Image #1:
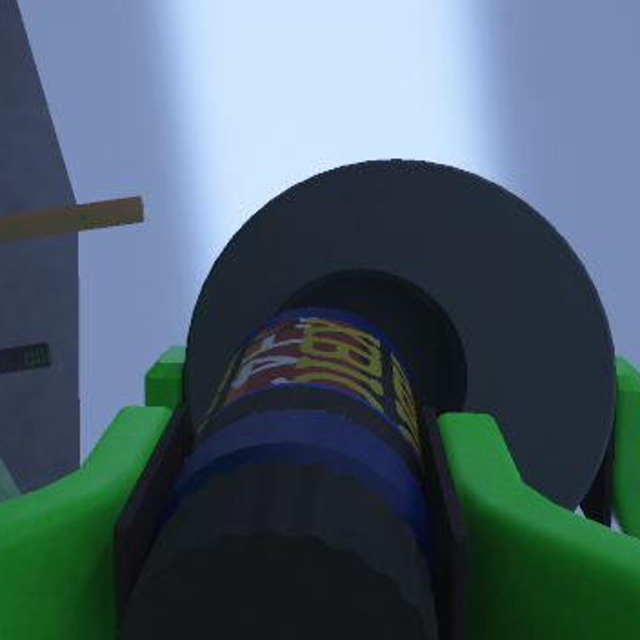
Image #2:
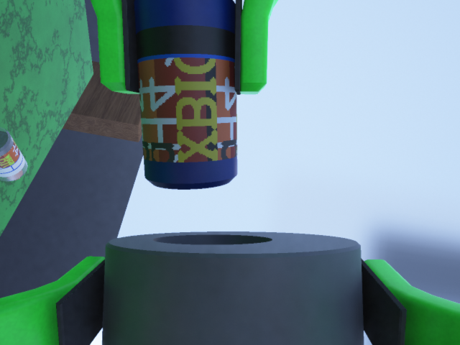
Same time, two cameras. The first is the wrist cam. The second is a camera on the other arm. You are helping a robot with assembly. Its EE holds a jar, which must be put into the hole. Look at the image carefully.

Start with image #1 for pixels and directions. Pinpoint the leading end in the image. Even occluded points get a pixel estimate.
[318, 393]
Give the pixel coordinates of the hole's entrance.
[360, 374]
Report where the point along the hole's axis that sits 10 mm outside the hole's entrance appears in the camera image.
[360, 378]
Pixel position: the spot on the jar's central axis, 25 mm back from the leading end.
[306, 469]
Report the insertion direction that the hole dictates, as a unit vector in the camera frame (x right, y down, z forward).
[0.08, 0.13, 0.99]
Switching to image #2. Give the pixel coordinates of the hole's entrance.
[213, 238]
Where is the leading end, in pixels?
[192, 181]
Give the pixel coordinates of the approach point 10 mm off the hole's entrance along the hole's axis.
[213, 204]
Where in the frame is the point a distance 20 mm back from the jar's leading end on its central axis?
[189, 112]
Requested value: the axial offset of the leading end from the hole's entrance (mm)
16.9 mm
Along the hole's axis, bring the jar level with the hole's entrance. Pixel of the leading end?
[191, 239]
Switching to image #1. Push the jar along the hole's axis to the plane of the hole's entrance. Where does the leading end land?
[322, 385]
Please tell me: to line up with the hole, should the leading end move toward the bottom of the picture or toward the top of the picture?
Up
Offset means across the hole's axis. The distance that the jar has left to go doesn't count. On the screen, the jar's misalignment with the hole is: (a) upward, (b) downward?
(b) downward
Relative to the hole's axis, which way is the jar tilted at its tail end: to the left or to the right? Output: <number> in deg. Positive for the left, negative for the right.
0.6
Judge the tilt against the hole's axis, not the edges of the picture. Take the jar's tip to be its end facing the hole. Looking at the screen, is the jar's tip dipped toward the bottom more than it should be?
No
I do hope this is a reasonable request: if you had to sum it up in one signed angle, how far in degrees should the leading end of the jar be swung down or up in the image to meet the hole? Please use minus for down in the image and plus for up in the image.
-16.0°
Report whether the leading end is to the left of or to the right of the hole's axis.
Left
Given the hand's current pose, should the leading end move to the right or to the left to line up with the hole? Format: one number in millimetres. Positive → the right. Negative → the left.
6.3
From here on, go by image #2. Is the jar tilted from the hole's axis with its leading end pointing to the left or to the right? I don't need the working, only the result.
Right
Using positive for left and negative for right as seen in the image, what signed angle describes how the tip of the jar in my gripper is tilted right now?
-2.3°
